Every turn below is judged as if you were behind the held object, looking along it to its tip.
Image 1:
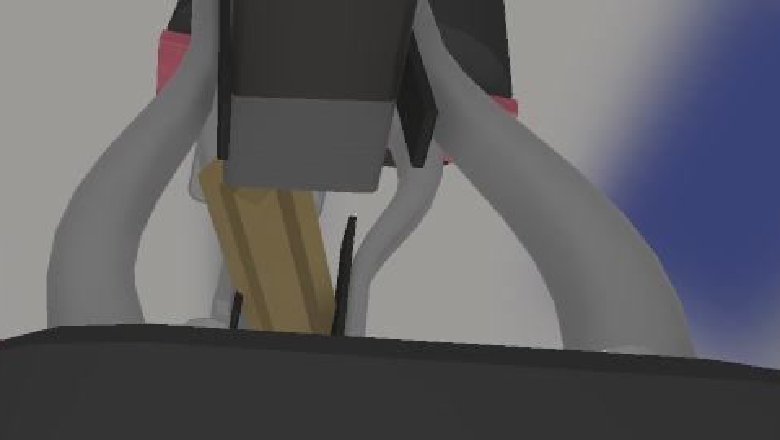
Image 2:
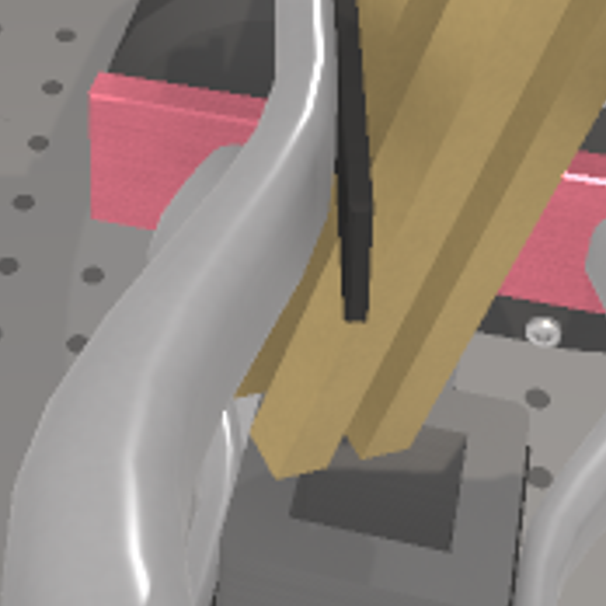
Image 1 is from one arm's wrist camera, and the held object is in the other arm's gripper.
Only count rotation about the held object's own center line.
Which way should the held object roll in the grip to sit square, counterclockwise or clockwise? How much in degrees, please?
clockwise, 28°
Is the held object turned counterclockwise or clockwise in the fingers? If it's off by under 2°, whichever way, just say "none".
counterclockwise
